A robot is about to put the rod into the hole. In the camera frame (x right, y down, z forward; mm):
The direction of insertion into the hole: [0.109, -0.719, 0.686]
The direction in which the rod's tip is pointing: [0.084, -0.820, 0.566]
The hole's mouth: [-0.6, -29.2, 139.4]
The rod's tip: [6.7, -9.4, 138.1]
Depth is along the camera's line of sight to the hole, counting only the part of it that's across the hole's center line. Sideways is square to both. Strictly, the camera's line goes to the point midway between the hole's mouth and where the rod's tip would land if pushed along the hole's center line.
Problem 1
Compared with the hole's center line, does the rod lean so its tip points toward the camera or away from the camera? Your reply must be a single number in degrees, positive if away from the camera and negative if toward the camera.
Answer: -8.8
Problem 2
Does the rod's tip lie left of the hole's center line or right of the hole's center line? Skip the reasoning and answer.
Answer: right
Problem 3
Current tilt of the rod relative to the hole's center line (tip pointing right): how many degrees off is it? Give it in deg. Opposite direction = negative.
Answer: -2.3
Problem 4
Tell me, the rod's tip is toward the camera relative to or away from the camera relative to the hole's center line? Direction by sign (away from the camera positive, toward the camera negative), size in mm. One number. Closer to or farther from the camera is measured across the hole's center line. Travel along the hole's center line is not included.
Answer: +11.7
